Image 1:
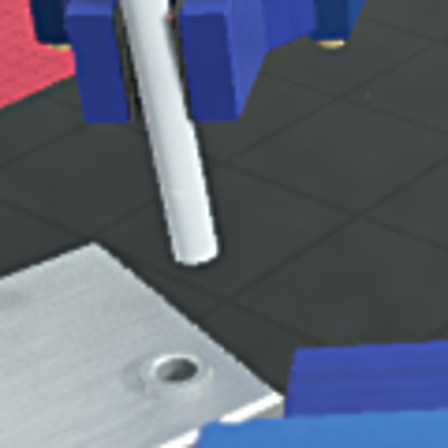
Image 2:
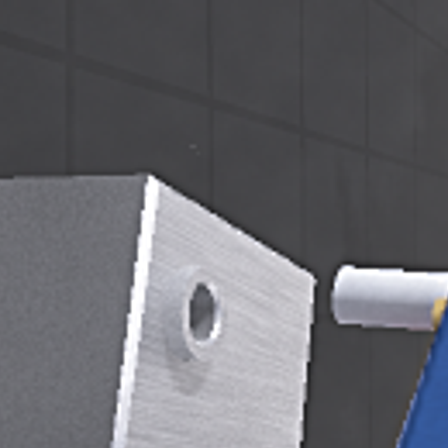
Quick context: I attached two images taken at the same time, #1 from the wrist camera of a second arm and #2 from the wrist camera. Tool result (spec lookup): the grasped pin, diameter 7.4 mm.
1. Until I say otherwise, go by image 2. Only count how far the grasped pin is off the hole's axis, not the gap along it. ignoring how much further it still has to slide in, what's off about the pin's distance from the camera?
it's too close

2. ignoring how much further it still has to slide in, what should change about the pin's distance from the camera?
make it farther

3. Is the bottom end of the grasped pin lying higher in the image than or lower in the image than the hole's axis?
Higher

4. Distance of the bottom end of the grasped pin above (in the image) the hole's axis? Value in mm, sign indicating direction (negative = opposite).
+2.2

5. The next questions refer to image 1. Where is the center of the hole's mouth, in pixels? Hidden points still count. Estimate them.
(175, 368)

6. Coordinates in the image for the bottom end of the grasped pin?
(196, 252)

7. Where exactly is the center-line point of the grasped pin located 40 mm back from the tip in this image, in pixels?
(152, 41)

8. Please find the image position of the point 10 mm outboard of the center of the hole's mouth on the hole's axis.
(168, 323)

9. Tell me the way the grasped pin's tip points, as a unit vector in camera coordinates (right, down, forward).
[0.10, 0.84, 0.53]

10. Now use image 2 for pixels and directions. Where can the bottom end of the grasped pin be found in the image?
(343, 295)

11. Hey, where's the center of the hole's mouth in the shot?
(205, 313)

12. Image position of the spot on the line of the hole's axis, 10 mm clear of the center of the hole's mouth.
(273, 312)

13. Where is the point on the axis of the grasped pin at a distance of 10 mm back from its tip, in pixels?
(416, 300)

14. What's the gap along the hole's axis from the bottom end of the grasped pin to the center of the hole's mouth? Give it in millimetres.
22.6 mm

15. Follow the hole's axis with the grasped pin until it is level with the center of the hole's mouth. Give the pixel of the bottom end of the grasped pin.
(181, 297)

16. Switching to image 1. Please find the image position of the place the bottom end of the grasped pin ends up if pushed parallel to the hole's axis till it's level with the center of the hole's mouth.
(209, 355)
